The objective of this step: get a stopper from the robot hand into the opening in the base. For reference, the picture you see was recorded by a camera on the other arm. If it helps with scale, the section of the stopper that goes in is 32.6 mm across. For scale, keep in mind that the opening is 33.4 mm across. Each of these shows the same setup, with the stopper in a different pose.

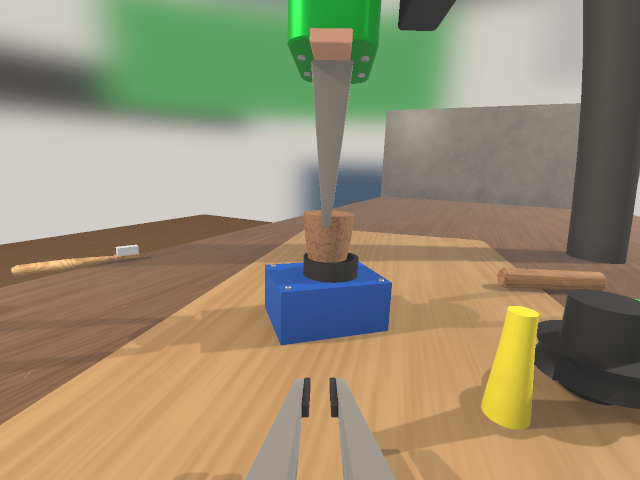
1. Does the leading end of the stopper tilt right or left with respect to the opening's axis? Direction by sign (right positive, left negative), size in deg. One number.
0.0
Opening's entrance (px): [331, 256]

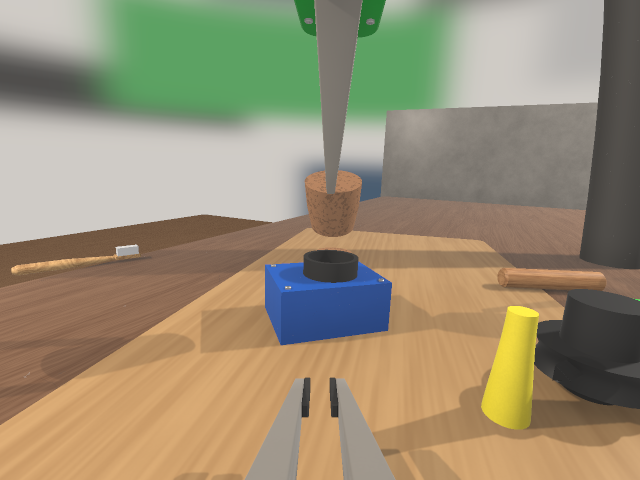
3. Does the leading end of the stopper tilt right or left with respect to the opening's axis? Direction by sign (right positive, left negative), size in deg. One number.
1.4
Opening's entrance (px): [331, 256]

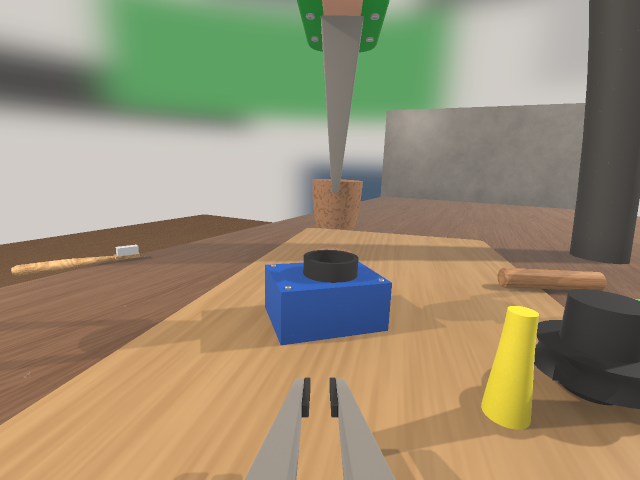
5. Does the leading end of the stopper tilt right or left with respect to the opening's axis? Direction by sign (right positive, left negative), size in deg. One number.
-0.3
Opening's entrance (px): [331, 256]

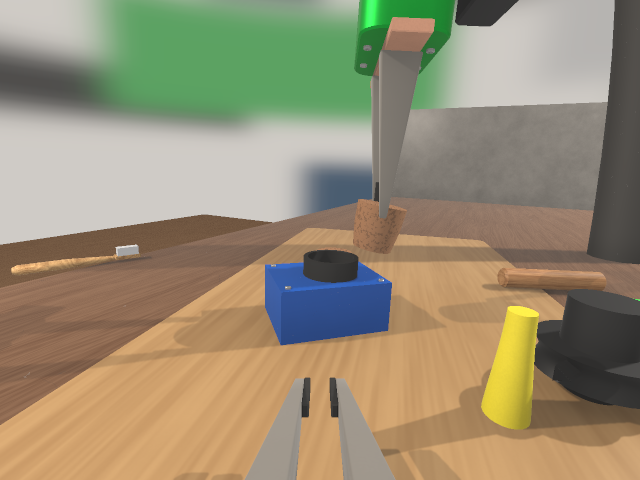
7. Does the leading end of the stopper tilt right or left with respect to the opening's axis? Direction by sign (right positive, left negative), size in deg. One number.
-10.0
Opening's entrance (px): [331, 256]

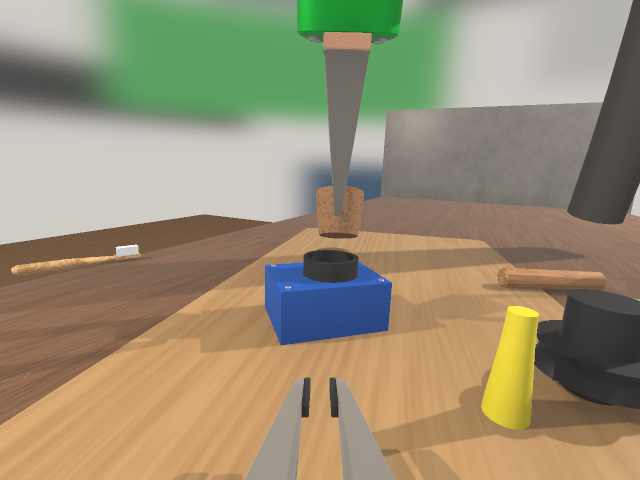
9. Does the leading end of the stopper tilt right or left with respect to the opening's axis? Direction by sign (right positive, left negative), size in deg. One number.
0.4
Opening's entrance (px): [331, 256]

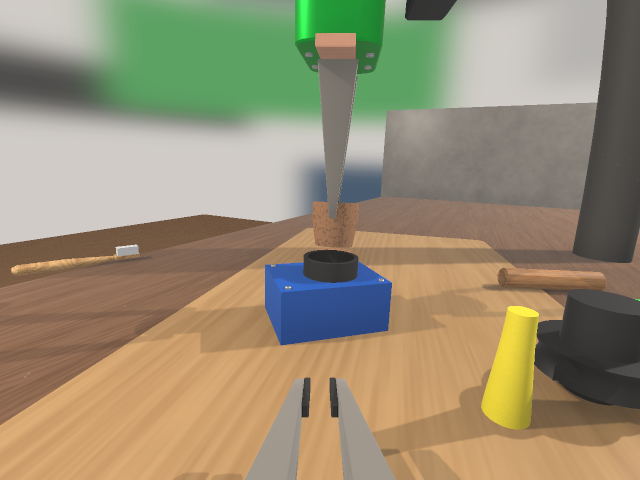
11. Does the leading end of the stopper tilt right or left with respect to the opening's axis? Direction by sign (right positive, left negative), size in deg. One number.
-0.3
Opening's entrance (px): [331, 256]

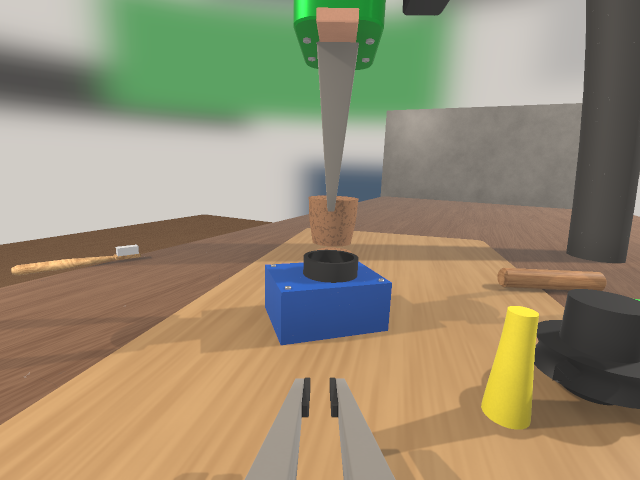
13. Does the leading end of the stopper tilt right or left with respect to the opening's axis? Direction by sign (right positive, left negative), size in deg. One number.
0.0
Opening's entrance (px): [331, 256]

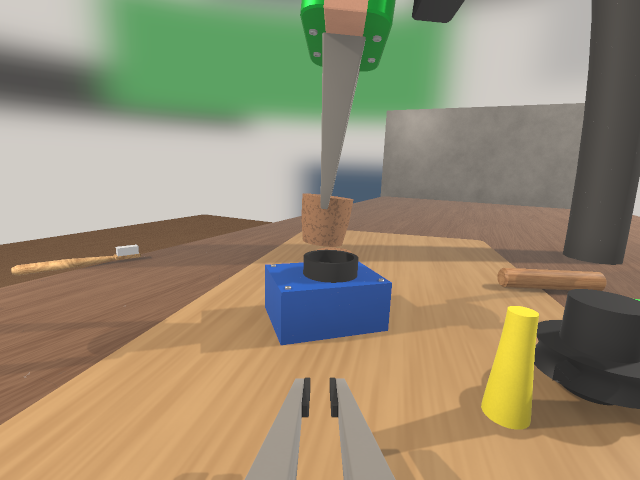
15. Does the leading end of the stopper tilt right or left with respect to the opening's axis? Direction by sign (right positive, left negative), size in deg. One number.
-4.6
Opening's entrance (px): [331, 256]
